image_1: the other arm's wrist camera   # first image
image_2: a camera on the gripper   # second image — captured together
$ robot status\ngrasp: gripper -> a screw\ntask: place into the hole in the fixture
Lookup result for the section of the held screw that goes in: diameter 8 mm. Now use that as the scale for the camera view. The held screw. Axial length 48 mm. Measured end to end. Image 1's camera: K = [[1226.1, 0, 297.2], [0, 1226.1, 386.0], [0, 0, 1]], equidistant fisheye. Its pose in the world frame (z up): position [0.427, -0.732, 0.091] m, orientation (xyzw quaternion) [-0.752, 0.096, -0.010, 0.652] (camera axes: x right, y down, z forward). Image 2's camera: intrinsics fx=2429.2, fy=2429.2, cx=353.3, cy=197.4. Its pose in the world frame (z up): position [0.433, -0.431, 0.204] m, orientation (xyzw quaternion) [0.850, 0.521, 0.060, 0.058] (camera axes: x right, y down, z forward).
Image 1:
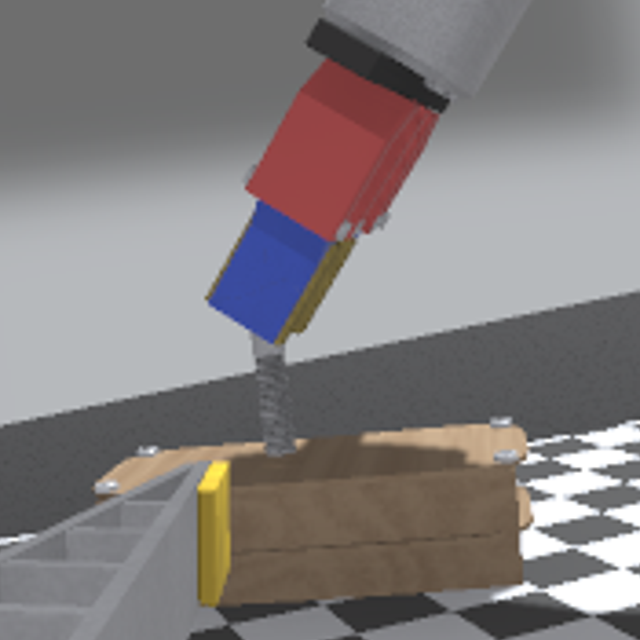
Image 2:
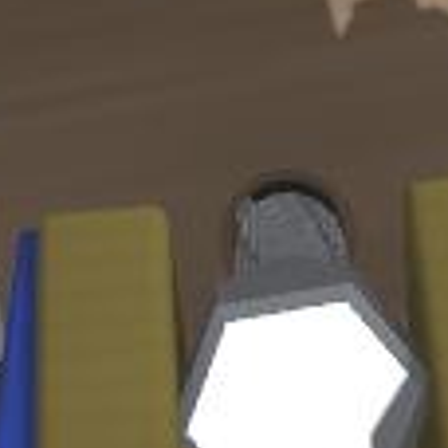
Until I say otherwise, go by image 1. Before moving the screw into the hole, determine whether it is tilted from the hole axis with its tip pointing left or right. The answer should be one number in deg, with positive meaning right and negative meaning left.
0
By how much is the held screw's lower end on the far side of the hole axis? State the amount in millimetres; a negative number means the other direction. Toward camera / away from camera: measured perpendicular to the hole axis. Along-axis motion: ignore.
0.0
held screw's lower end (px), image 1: (280, 452)
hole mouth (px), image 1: (281, 462)
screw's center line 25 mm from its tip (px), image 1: (269, 350)
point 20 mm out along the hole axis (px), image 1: (272, 381)
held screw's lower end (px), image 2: (289, 245)
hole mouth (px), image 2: (288, 237)
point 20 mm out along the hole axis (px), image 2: (293, 292)
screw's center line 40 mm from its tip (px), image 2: (300, 374)
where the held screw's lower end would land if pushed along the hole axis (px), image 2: (288, 238)
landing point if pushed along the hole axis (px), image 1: (281, 462)
